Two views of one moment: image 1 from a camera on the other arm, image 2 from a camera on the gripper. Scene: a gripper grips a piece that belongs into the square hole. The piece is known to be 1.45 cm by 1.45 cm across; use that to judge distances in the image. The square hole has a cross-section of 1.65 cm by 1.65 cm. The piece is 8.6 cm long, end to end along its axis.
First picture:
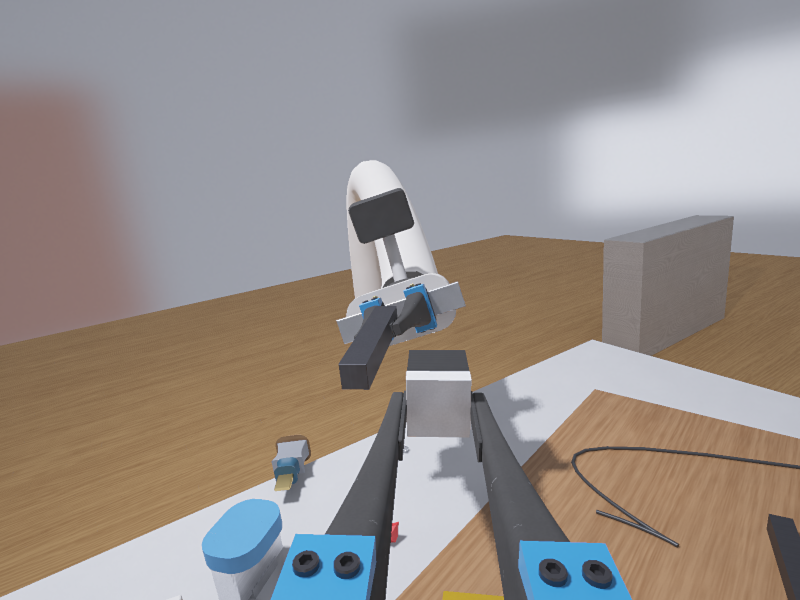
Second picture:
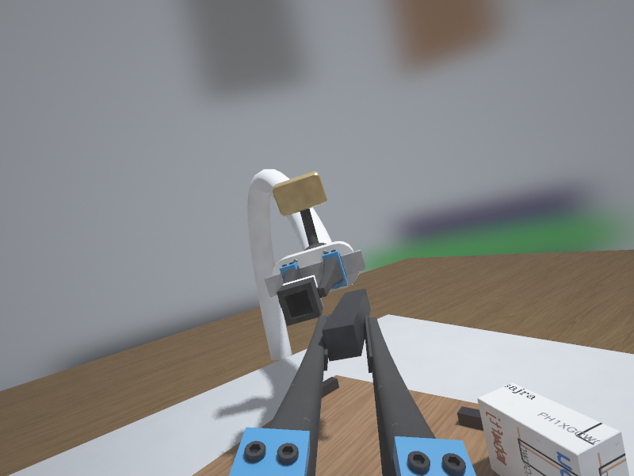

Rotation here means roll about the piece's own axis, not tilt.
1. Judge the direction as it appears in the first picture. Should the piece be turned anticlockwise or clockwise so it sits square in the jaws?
anticlockwise

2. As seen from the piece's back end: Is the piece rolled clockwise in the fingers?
no

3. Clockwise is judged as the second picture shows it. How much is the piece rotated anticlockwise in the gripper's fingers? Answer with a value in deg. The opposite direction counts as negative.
+15

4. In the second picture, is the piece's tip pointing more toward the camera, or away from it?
away
